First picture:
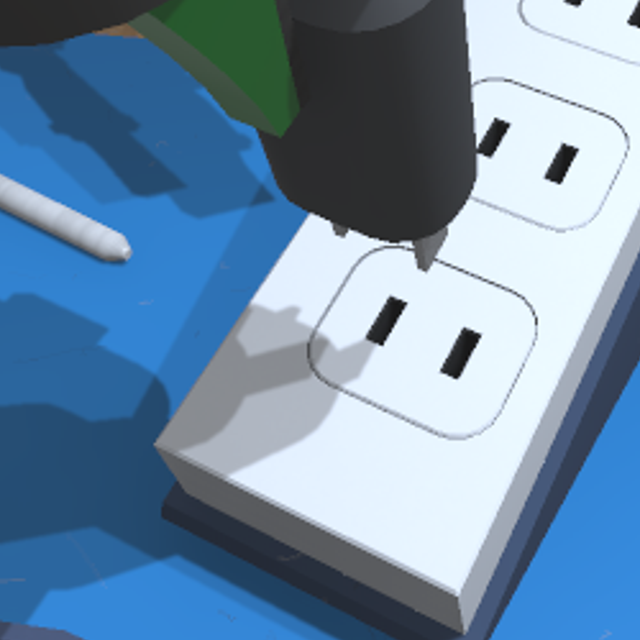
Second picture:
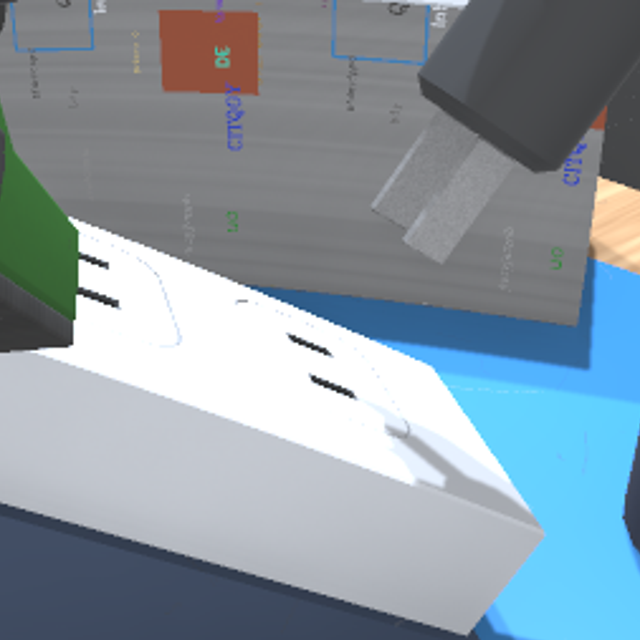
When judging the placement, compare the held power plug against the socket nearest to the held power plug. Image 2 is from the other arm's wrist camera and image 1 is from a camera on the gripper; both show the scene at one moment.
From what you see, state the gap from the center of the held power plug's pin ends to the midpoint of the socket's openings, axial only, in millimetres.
23.7 mm

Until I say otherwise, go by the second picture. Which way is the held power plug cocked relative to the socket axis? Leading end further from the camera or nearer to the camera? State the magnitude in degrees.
Nearer, 3 degrees

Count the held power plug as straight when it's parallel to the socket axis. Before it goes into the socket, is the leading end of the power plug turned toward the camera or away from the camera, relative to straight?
toward

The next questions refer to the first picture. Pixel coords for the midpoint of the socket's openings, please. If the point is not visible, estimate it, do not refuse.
[423, 336]

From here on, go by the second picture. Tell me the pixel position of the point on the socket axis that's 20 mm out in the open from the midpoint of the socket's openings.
[392, 252]

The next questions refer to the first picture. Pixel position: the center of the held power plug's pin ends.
[391, 235]

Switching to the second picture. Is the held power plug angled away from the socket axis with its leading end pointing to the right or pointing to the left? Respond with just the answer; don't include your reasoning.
Left

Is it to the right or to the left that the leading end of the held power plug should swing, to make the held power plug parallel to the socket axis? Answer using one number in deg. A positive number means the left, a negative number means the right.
-2

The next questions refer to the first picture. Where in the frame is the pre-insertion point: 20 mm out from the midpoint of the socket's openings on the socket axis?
[412, 271]

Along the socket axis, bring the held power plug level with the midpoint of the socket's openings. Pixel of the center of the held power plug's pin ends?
[406, 315]

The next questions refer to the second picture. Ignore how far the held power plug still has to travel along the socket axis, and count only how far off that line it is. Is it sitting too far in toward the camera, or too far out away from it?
Too far in toward the camera

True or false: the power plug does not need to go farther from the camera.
False

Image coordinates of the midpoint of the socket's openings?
[321, 365]

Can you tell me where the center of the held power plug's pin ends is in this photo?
[403, 236]

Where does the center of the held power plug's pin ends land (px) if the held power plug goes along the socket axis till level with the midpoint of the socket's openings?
[316, 373]

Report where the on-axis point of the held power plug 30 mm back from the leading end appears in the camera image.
[530, 59]
